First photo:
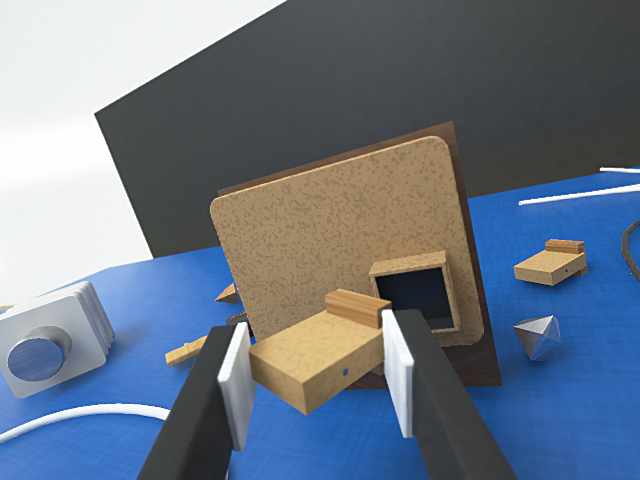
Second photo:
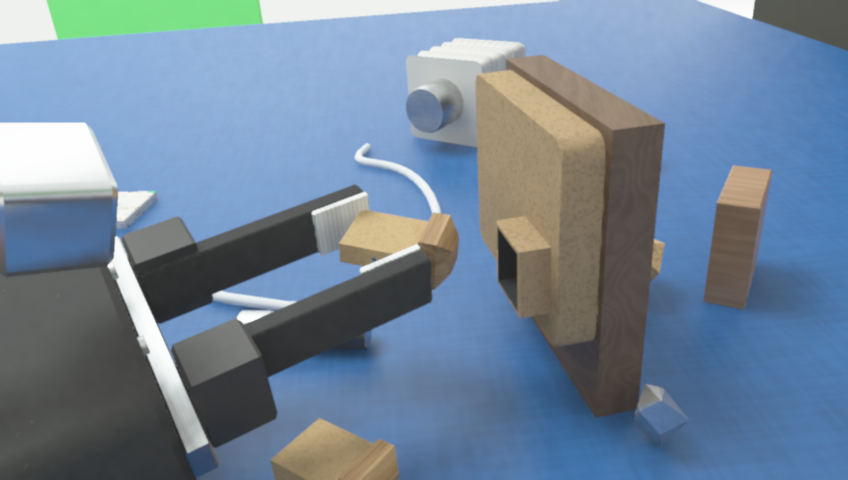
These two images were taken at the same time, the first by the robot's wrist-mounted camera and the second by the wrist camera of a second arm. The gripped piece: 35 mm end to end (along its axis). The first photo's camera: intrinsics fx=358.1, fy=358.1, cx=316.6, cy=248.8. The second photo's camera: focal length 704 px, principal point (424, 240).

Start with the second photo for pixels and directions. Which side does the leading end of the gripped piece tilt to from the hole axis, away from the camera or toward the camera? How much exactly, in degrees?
21° toward
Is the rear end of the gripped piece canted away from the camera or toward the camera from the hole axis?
away
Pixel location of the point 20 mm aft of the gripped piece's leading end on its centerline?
(395, 243)
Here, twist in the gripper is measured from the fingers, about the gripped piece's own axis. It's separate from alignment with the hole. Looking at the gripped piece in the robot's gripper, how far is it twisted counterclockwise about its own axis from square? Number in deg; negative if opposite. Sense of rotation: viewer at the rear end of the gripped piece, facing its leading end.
1
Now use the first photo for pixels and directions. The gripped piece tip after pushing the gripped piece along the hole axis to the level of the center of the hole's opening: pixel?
(383, 297)
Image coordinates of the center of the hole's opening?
(413, 301)
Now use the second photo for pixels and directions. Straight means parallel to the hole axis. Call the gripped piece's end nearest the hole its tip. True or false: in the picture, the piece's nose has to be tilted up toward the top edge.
True
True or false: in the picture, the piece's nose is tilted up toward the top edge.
False
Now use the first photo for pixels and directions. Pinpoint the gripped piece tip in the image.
(375, 319)
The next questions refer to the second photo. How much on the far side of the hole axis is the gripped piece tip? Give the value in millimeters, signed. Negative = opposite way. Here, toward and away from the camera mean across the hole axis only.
6
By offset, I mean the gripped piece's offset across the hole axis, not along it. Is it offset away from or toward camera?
Away
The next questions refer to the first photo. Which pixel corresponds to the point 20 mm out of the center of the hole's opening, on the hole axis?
(408, 337)
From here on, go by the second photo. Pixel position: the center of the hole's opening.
(507, 268)
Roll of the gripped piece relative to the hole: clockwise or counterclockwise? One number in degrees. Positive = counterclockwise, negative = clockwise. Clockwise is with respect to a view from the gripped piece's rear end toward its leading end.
-9
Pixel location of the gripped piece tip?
(455, 254)
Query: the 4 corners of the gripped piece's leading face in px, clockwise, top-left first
(459, 236), (457, 257), (451, 273), (452, 251)
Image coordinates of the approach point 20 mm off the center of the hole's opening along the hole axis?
(444, 278)
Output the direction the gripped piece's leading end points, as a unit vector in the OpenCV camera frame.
[0.96, 0.18, -0.20]
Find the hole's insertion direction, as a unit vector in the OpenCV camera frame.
[0.98, -0.15, 0.16]
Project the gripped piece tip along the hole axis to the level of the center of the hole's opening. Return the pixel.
(498, 247)
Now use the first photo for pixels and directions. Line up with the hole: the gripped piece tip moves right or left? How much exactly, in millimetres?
9 mm right
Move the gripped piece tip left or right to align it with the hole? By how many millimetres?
9 mm right
